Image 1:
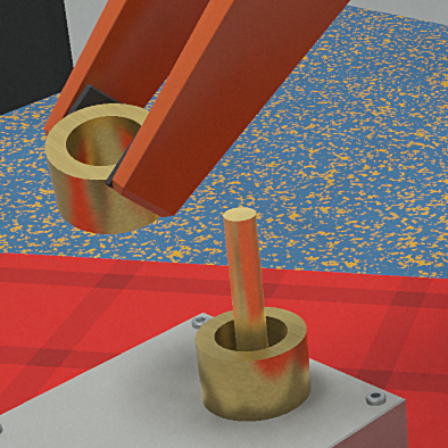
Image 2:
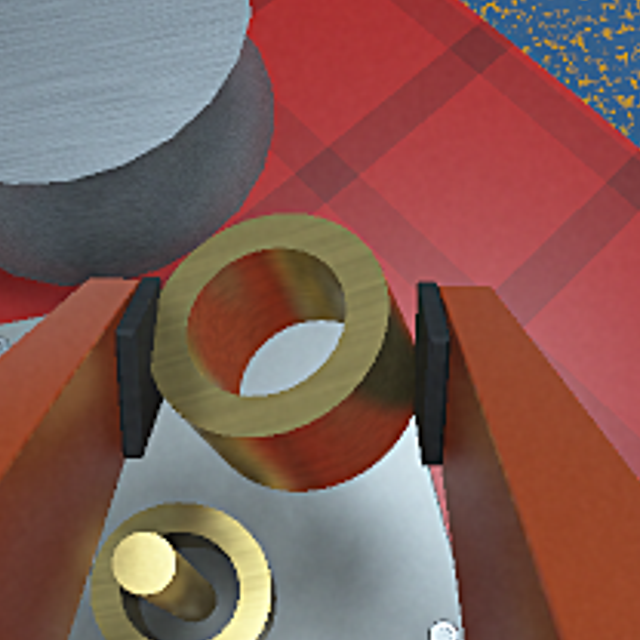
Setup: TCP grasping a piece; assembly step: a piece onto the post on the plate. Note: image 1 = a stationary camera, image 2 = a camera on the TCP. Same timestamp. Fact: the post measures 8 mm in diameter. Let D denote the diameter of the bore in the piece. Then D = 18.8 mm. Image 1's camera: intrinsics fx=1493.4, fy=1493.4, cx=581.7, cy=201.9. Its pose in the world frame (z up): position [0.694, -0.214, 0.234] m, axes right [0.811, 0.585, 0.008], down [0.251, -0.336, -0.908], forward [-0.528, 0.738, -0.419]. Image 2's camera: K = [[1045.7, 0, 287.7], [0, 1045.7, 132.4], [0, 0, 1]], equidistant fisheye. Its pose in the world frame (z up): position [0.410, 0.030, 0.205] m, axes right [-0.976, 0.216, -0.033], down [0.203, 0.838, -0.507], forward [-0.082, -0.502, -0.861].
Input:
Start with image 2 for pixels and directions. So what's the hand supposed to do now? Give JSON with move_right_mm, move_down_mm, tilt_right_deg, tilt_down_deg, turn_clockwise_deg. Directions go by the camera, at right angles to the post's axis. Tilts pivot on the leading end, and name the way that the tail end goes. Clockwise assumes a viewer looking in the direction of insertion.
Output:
{"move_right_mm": -20.8, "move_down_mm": 22.1, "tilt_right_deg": 16, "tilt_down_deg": 9, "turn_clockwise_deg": 0}
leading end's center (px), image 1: (116, 195)
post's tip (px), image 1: (239, 214)
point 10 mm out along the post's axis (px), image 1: (235, 177)
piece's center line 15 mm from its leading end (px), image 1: (108, 150)
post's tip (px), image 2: (143, 563)
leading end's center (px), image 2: (310, 386)
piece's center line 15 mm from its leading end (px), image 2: (272, 331)
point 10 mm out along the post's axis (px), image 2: (129, 552)
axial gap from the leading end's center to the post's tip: 4.4 mm
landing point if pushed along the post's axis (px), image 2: (310, 396)
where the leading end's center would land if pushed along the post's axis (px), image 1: (118, 211)
